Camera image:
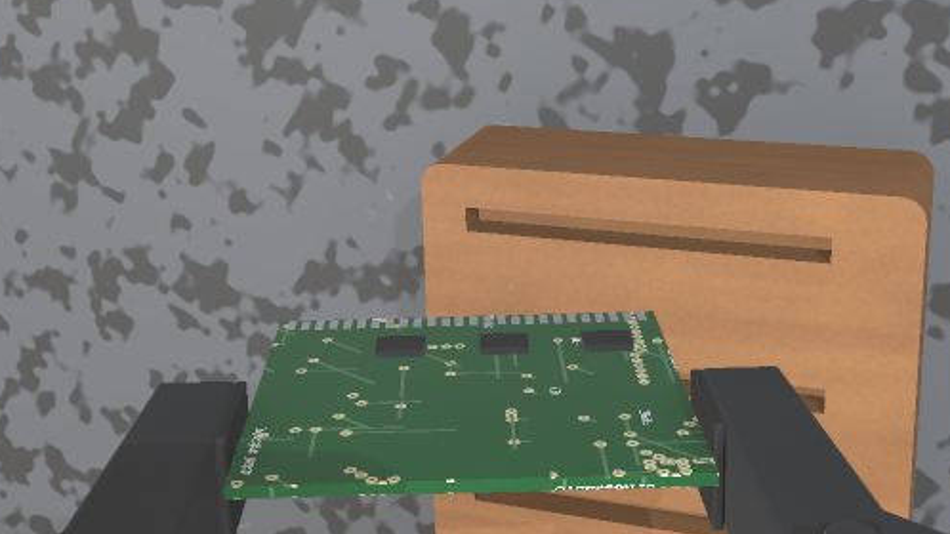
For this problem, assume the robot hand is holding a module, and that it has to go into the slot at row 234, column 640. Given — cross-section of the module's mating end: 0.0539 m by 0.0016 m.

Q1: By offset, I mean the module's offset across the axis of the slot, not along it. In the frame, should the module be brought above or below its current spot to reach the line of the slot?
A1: Above

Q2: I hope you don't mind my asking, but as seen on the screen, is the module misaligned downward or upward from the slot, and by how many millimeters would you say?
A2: Downward, 9 mm

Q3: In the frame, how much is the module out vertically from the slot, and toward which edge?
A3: 9 mm, toward the bottom edge

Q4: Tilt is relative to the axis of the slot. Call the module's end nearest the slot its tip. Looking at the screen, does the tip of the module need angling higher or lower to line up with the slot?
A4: Higher

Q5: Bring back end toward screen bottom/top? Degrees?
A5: Toward screen bottom, 3°

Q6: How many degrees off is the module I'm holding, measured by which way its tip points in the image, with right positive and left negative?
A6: -21°

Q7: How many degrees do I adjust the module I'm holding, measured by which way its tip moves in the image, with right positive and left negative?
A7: 21°

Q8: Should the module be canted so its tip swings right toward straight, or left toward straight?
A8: Right

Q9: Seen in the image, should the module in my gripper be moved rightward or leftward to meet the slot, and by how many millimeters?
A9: Rightward, 20 mm

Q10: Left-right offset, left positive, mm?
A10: 20 mm
